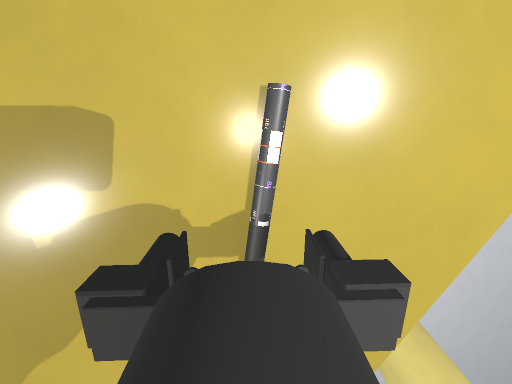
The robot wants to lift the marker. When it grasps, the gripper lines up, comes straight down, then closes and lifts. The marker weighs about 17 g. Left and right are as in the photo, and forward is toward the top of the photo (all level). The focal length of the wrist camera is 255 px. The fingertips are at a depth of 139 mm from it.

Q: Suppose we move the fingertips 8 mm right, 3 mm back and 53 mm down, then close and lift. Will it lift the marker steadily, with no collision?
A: No.
